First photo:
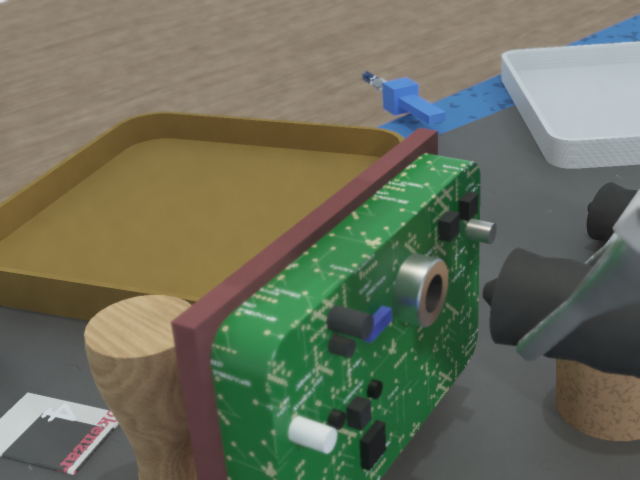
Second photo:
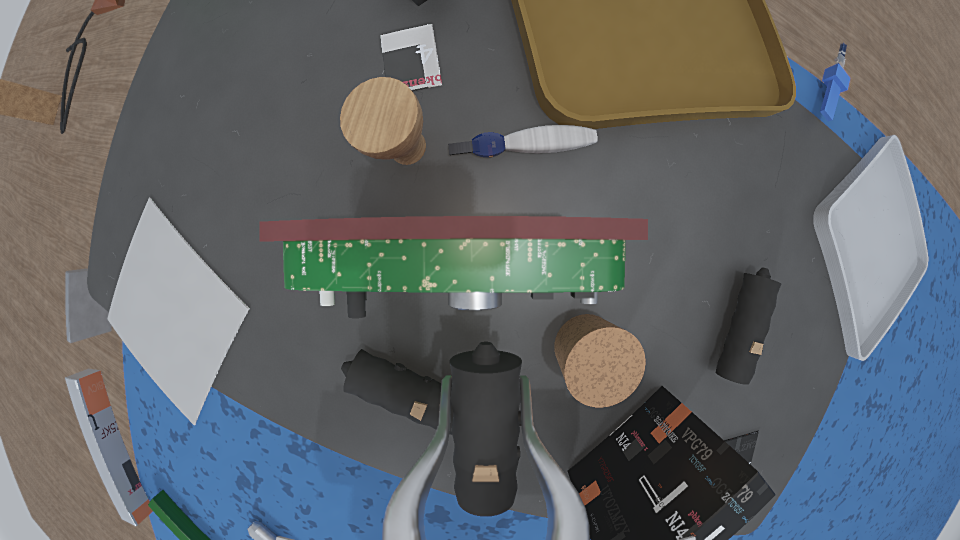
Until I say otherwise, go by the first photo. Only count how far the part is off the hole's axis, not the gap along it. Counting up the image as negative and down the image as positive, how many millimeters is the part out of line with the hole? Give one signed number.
-4 mm

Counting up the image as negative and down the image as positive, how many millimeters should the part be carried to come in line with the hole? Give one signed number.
+4 mm

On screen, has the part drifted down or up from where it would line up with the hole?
Up

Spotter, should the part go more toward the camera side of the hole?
Yes

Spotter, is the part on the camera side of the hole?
No

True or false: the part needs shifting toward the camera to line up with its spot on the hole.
True
